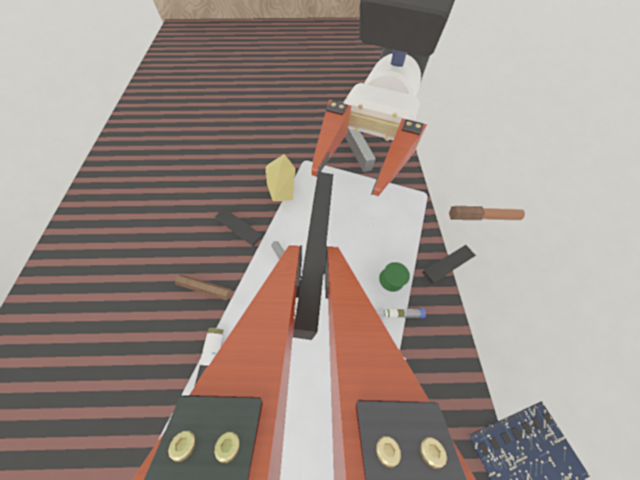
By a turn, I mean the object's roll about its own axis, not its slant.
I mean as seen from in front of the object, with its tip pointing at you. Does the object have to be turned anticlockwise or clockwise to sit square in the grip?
clockwise
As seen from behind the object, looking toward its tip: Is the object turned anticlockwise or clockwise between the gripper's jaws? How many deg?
clockwise, 5.6°
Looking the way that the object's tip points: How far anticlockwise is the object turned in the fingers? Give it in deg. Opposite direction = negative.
-5.6
